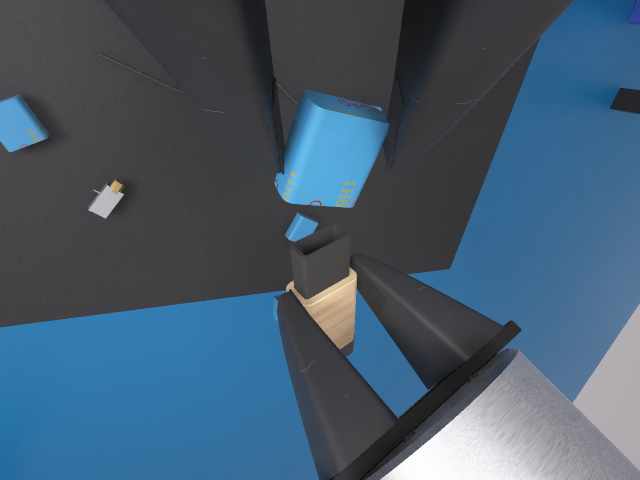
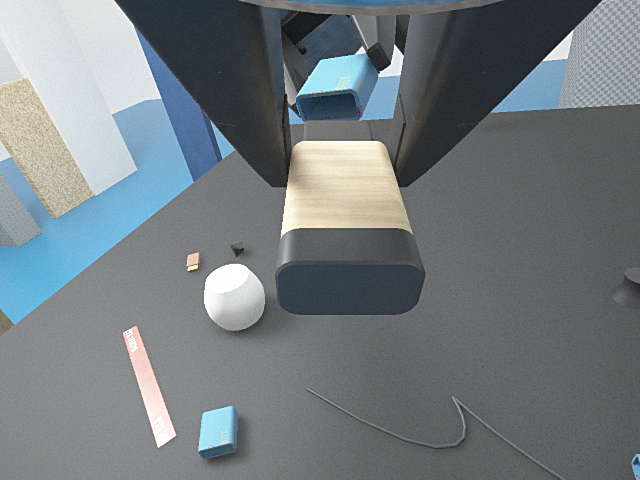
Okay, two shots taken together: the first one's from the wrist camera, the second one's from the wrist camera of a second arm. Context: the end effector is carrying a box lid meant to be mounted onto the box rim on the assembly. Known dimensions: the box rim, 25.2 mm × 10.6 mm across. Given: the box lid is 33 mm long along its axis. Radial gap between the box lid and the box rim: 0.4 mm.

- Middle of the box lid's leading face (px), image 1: (315, 194)
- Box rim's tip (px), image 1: (320, 239)
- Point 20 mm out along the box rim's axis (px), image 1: (319, 197)
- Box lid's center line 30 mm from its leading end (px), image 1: (345, 116)
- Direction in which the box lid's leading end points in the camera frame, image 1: [-0.33, 0.76, 0.56]
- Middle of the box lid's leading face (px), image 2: (328, 107)
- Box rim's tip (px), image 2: (336, 133)
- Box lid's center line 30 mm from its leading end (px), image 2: (346, 74)
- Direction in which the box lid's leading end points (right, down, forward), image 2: [-0.31, 0.75, -0.59]
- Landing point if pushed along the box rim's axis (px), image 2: (329, 130)
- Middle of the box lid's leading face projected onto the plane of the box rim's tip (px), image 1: (317, 243)

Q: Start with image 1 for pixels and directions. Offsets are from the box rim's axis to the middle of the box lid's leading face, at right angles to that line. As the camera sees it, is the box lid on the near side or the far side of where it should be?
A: the near side

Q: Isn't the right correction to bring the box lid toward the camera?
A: No

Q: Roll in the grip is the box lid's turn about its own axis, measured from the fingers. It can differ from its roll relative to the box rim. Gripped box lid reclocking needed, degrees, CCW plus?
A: -21°

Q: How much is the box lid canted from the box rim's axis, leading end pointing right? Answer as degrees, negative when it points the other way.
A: -21

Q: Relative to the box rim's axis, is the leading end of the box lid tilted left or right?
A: Left

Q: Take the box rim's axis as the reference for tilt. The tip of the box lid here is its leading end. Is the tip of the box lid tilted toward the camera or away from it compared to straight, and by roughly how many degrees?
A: Toward the camera, 2°

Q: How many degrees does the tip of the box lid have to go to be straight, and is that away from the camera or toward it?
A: 2°, away from the camera

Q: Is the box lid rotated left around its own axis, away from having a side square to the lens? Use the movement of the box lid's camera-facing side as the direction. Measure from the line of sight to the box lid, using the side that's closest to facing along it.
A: No

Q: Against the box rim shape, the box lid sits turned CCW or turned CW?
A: CW

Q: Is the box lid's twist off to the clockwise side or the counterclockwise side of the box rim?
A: clockwise
